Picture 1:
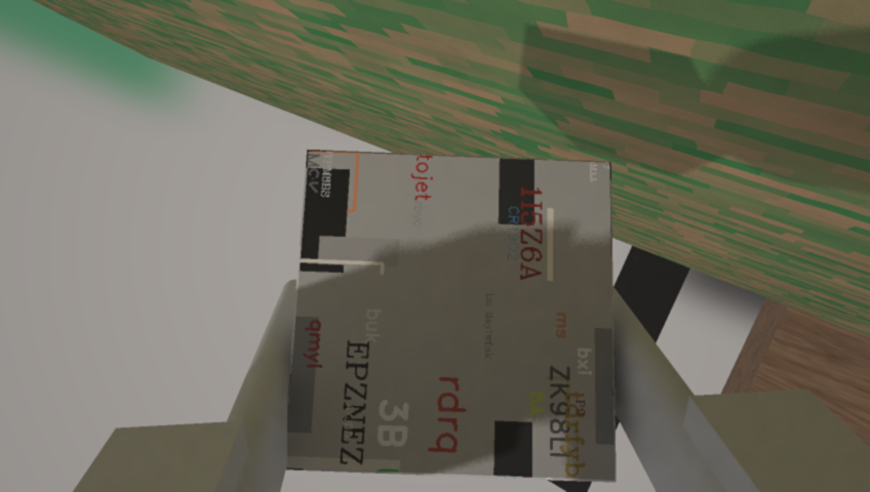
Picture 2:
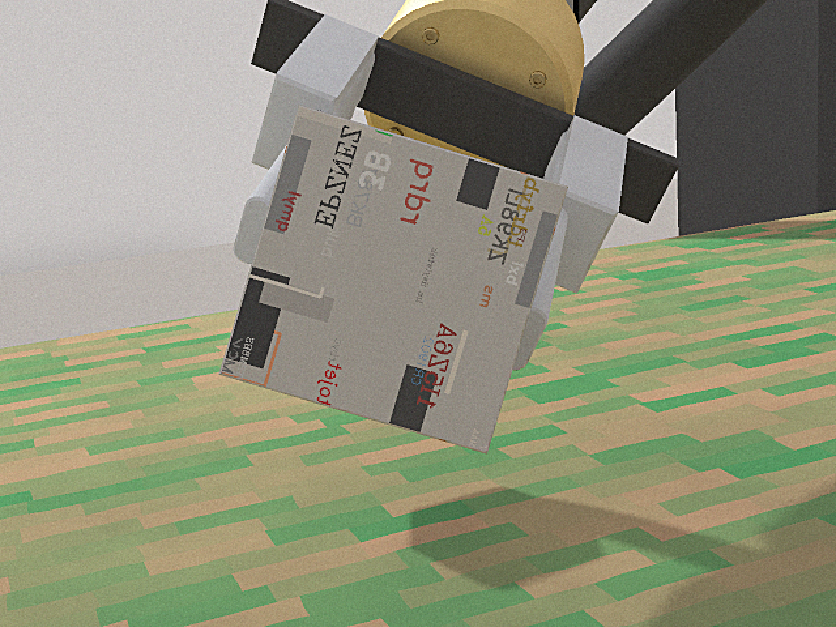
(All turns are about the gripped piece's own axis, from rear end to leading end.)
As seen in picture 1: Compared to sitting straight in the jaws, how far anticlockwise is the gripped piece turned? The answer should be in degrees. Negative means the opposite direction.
-5
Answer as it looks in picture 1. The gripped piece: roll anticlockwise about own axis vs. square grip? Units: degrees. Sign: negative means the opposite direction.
-5
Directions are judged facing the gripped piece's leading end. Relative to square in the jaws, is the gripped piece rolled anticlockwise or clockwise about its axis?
anticlockwise
